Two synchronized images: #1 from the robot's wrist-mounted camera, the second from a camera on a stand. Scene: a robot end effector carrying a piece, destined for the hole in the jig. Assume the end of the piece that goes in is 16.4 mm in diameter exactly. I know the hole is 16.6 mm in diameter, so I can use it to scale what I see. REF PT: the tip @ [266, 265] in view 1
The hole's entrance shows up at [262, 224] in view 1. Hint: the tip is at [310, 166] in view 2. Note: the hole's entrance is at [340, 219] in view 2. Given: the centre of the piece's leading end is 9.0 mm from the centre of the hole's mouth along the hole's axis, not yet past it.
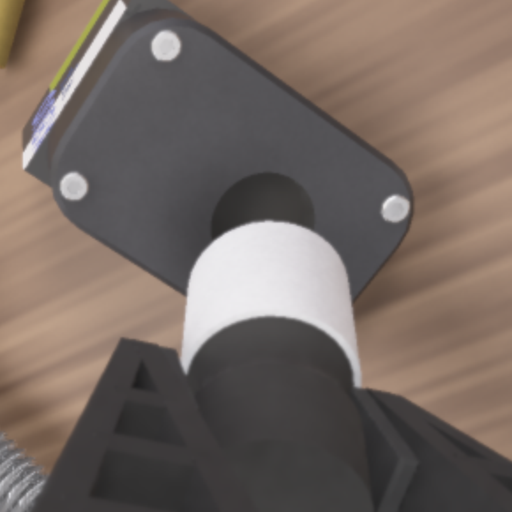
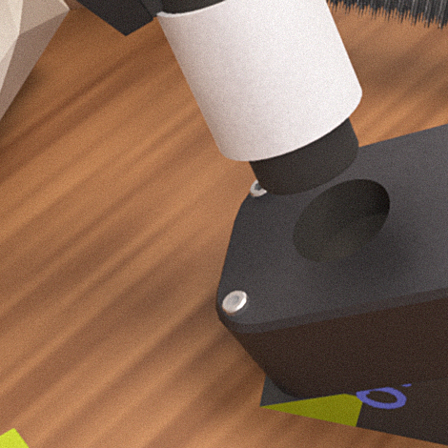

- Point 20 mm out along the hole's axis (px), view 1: [292, 262]
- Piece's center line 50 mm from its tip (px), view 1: [269, 471]
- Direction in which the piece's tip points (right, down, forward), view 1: [0.16, -0.60, 0.78]
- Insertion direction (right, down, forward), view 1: [-0.03, -0.44, 0.90]
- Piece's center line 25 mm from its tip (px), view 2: [247, 23]
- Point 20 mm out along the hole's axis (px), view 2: [279, 133]
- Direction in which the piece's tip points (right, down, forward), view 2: [0.43, 0.80, 0.43]
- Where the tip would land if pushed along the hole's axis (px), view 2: [336, 203]
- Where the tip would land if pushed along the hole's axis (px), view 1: [254, 248]

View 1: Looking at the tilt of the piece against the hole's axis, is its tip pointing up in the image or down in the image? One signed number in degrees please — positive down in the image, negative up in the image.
-11

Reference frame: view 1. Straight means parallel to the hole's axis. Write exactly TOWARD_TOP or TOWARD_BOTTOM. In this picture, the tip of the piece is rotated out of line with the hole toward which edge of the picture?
TOWARD_TOP

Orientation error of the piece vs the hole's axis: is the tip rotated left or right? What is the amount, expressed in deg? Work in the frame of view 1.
Right, 11°

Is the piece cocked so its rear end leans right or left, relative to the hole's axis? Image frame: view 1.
Left

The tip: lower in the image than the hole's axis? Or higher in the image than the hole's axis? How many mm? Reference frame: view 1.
Lower, 4 mm

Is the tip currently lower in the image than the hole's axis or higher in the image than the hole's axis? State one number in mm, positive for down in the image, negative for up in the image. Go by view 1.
4

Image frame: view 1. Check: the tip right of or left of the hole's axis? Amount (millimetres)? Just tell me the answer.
Left, 1 mm

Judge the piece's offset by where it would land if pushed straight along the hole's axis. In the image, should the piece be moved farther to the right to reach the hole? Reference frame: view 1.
Yes

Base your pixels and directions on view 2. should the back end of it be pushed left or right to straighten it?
left

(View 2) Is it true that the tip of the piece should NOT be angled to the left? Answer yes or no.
yes
